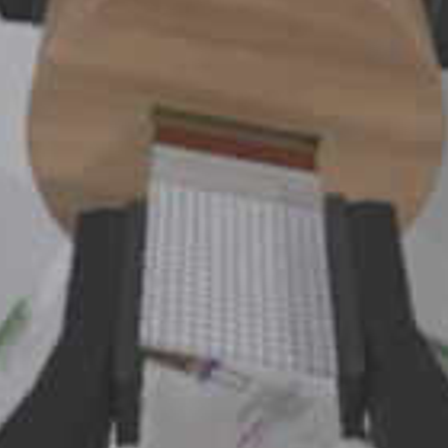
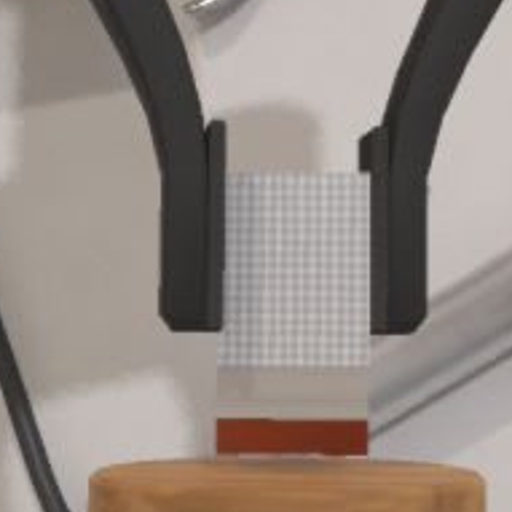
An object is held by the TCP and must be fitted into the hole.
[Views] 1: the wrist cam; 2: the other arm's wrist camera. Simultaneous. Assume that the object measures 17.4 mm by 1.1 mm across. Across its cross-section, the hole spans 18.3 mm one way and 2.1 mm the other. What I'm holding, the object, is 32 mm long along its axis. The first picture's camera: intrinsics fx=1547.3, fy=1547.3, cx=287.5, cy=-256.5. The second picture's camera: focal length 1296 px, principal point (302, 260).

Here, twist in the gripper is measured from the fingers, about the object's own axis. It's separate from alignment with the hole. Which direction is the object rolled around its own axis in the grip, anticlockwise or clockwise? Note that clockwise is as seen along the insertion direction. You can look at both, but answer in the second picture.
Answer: Clockwise

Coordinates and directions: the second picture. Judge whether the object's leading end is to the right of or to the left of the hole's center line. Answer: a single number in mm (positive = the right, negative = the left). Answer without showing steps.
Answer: 0.2
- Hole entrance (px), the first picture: (236, 131)
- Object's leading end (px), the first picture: (235, 141)
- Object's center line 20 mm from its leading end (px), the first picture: (237, 266)
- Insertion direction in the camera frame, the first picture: [-0.04, -0.34, 0.94]
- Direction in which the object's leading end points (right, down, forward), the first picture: [-0.04, -0.34, 0.94]
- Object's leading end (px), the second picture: (292, 454)
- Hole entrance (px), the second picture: (290, 471)
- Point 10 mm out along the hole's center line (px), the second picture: (291, 383)
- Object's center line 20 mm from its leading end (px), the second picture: (293, 278)
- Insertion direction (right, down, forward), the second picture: [-0.01, 1.00, -0.08]
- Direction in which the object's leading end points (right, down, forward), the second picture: [-0.01, 1.00, -0.07]
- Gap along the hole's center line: 2.0 mm
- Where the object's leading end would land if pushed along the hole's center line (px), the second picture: (292, 471)
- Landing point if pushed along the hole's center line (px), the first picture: (234, 130)
